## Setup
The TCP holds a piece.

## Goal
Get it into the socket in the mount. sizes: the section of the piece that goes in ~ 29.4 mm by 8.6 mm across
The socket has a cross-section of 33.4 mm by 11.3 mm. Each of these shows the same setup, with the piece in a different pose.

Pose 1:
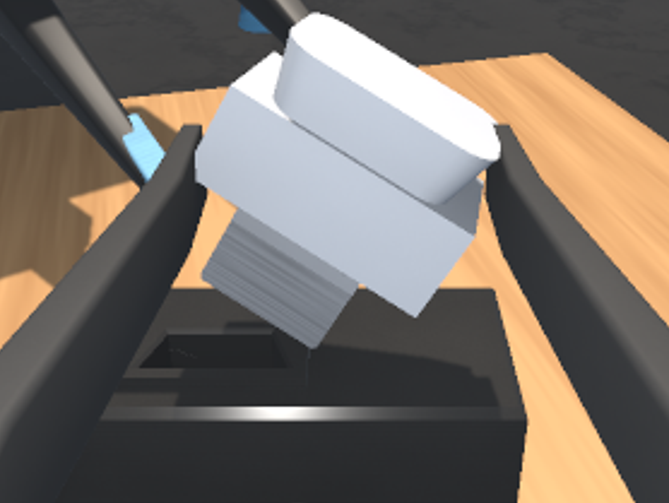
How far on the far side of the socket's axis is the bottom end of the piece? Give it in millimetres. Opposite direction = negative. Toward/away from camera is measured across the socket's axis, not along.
-2
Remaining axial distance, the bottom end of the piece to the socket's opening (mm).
13 mm

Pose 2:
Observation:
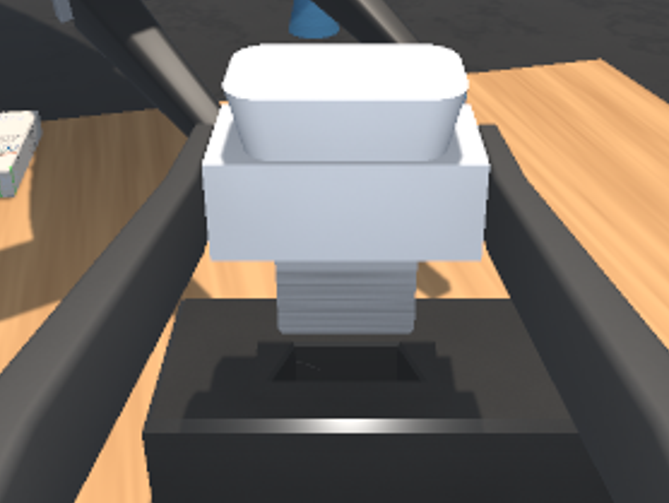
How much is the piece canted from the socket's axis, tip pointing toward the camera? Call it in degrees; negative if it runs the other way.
0
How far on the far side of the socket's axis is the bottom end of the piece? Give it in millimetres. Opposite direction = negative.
0
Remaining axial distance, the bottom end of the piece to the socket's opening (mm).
12 mm

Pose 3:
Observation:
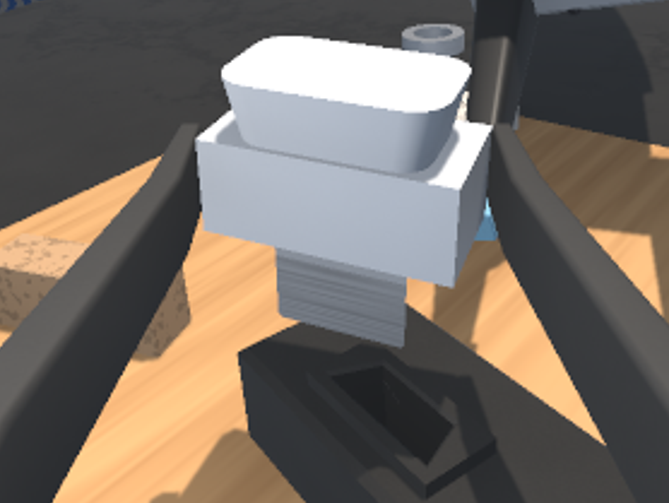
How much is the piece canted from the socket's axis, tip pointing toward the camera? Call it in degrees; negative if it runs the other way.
-3
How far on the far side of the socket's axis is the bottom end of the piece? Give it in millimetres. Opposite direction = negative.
13
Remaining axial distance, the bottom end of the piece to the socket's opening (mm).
12 mm

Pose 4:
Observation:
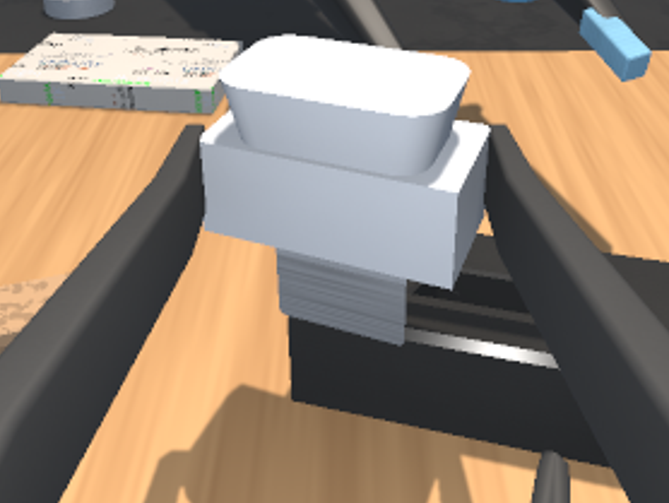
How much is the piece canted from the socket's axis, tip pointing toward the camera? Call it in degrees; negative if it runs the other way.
0
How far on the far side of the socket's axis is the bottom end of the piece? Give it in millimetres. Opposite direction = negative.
-13
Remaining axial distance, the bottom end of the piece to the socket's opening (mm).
0 mm

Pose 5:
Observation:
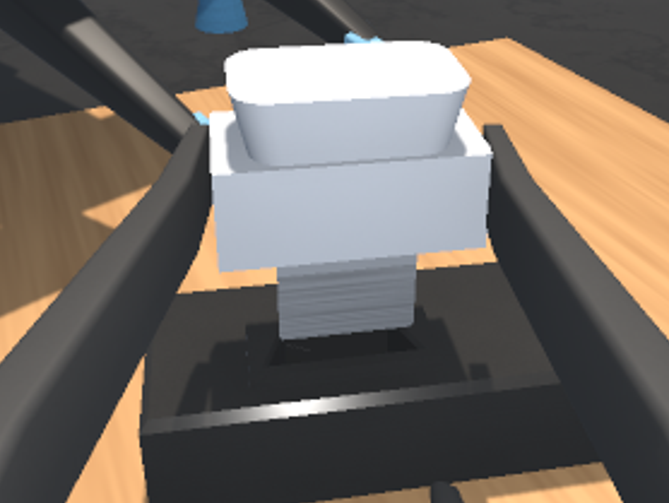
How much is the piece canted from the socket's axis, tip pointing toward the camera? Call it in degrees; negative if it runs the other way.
0
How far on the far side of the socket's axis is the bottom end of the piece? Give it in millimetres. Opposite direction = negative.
0
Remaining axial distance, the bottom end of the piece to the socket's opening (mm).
4 mm

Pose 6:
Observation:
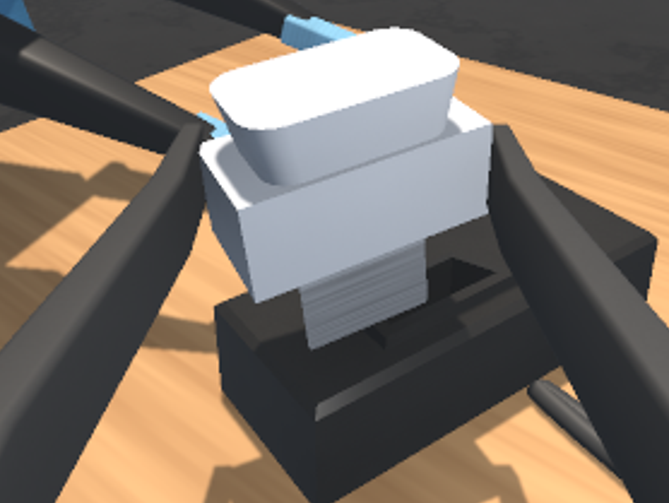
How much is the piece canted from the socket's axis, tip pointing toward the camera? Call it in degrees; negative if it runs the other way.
-3
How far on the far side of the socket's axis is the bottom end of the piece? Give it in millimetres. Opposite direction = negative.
-15
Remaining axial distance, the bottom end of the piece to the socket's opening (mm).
2 mm

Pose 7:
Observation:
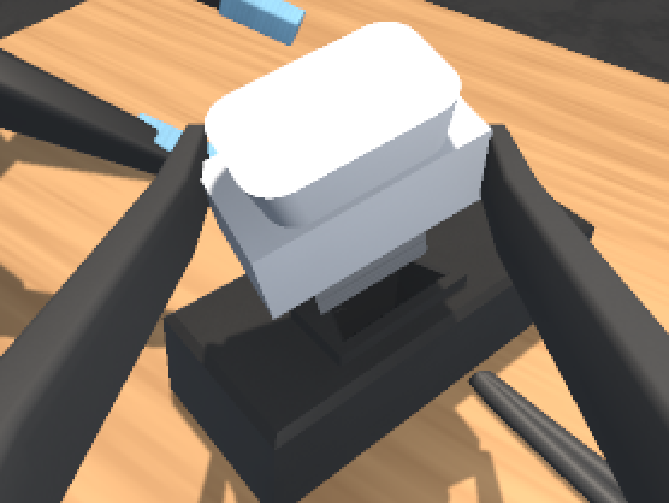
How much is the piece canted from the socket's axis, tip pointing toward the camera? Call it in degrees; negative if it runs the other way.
-15
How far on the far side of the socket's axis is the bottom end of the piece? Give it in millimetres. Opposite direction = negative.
-1
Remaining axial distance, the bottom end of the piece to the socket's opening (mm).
7 mm

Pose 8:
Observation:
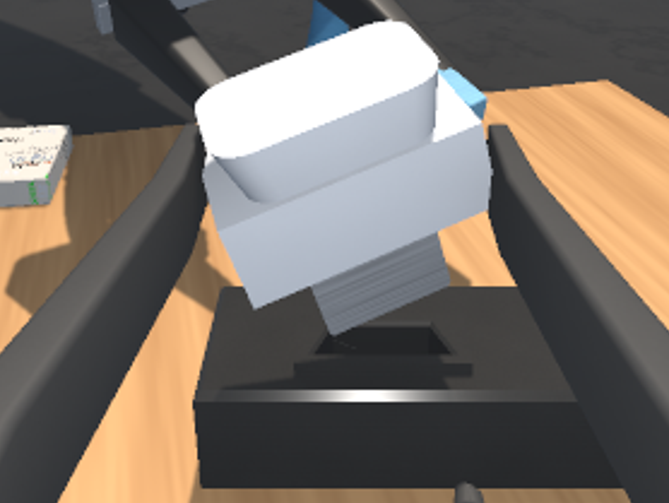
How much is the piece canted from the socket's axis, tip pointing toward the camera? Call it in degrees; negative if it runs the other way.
-13
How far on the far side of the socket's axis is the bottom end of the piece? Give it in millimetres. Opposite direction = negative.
-6
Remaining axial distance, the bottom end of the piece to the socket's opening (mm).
16 mm
